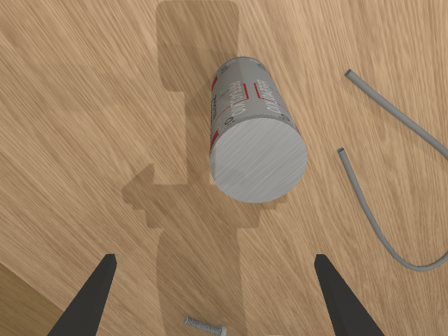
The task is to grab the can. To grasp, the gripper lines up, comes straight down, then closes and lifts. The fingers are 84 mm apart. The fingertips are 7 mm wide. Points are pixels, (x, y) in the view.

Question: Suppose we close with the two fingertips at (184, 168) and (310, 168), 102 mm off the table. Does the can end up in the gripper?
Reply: No.
